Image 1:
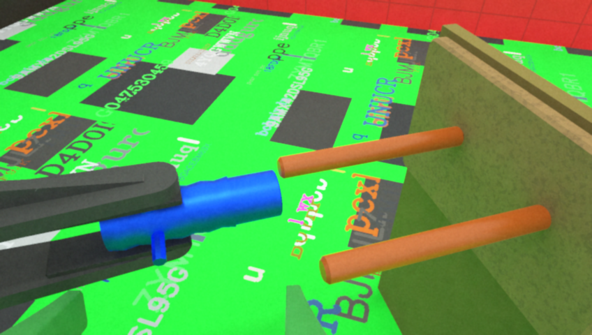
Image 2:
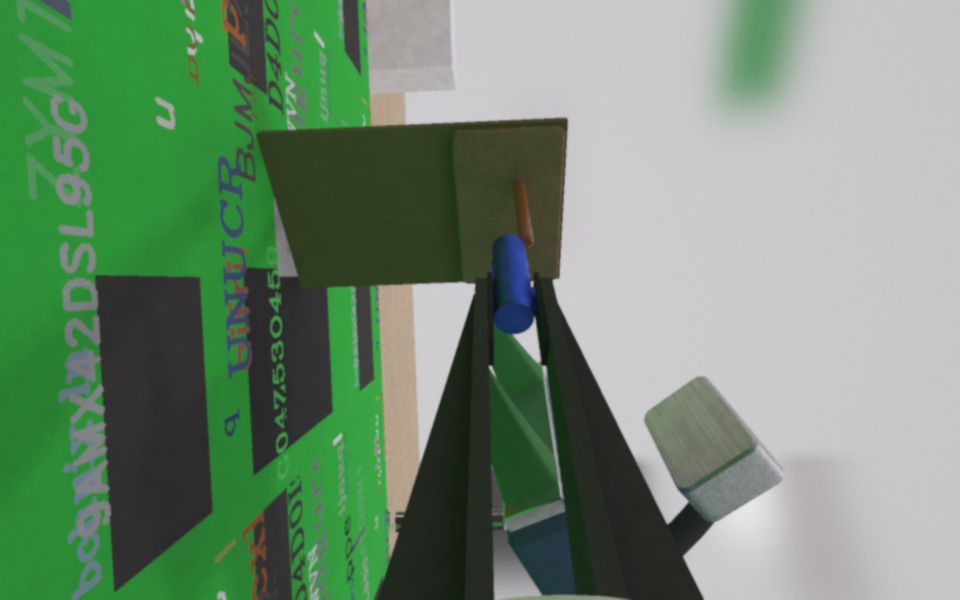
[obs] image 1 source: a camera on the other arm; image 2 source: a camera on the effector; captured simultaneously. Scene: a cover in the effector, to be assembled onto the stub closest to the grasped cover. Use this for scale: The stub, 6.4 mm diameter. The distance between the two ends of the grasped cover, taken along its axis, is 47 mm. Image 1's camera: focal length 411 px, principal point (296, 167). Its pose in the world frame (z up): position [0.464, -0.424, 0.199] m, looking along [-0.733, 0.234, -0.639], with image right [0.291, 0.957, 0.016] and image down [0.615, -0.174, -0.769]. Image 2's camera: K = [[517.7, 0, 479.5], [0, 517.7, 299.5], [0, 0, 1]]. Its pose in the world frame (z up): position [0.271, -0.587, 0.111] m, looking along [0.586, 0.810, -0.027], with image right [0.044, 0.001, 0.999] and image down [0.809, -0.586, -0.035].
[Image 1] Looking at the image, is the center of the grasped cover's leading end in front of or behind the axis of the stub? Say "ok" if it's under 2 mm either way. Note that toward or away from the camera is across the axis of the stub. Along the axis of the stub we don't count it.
behind
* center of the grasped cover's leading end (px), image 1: (276, 192)
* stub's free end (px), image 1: (279, 168)
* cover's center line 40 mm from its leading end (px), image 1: (132, 220)
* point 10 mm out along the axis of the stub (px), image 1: (244, 174)
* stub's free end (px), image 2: (526, 243)
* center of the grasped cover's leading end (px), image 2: (508, 248)
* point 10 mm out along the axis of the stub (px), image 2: (528, 255)
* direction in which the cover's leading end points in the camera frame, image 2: [0.00, -0.59, 0.81]
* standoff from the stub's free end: 1 mm
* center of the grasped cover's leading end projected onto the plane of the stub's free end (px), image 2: (507, 247)
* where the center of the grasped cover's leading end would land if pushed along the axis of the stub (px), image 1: (280, 191)
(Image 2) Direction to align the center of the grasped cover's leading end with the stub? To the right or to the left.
right
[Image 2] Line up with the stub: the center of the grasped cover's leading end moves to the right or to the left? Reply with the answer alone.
right
